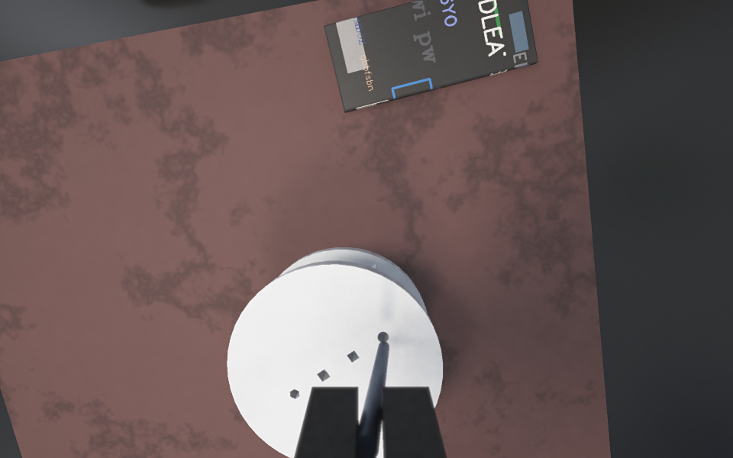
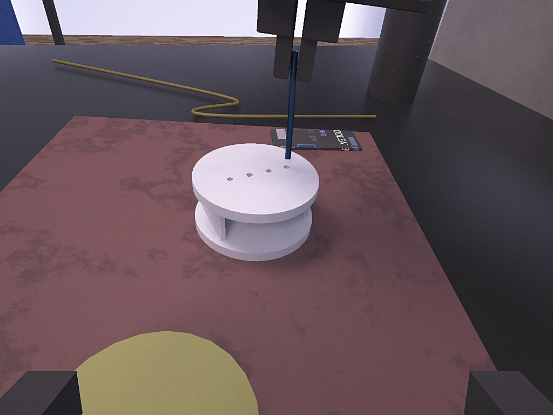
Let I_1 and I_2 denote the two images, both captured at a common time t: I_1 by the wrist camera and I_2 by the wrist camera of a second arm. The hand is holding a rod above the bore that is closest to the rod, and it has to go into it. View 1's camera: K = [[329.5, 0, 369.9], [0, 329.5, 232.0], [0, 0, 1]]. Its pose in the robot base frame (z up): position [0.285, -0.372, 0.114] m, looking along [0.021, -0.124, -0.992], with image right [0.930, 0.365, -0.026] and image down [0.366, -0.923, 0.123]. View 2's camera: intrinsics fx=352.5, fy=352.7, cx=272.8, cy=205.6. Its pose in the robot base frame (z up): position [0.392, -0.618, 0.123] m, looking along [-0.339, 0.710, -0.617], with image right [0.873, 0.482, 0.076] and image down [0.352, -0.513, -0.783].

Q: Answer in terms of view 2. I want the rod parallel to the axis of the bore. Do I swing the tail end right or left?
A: Right
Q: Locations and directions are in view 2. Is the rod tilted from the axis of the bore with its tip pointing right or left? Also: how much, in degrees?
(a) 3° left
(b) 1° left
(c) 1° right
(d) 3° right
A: d
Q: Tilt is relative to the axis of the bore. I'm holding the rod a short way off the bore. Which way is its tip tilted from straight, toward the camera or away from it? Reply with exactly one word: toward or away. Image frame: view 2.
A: toward
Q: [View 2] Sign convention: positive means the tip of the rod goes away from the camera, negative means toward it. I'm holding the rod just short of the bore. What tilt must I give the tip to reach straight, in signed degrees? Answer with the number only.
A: 13
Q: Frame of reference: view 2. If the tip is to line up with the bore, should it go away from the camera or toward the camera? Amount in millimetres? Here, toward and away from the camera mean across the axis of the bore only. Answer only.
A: 0.5 mm away
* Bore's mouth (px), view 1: [383, 337]
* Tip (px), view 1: [383, 347]
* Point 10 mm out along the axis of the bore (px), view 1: [383, 349]
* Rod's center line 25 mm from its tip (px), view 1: [380, 367]
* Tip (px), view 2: [287, 158]
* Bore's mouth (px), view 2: [286, 167]
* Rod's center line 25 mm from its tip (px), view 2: [290, 121]
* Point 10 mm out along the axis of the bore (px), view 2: [288, 154]
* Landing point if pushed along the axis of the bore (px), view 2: [286, 167]
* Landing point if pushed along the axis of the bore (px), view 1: [383, 338]
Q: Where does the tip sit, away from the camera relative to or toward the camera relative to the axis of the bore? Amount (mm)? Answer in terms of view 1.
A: 0.5 mm away
